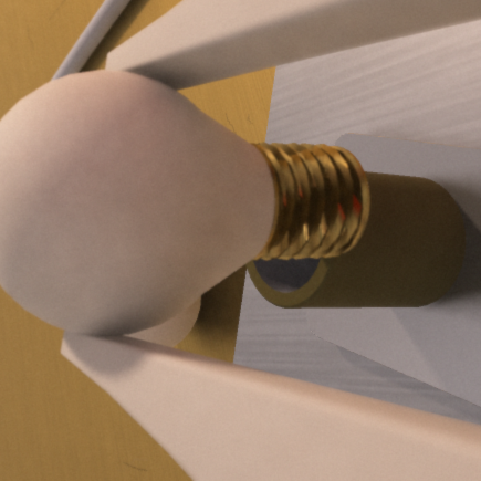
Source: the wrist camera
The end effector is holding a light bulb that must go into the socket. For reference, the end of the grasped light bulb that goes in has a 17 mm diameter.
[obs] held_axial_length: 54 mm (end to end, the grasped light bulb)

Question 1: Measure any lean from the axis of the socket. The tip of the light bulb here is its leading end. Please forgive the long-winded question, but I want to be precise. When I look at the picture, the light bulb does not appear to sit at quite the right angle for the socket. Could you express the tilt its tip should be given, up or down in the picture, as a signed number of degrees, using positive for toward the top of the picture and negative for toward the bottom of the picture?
-4°
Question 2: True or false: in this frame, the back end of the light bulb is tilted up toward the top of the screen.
False
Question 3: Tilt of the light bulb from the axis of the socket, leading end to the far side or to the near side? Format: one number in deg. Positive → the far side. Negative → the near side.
-4
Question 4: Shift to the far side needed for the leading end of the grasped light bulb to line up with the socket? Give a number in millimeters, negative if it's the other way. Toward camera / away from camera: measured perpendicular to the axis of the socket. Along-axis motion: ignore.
11.8
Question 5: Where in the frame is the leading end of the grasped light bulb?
(334, 200)
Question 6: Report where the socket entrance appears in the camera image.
(285, 235)
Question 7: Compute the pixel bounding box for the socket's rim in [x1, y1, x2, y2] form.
[250, 179, 323, 292]
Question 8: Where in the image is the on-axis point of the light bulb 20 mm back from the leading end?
(220, 201)
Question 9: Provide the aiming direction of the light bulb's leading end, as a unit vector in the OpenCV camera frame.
[0.89, -0.02, 0.46]
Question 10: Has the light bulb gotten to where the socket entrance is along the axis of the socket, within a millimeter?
Yes
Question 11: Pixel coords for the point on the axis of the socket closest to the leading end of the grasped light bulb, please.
(280, 235)
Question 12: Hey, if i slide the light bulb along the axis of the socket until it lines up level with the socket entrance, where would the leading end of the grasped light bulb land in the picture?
(338, 200)
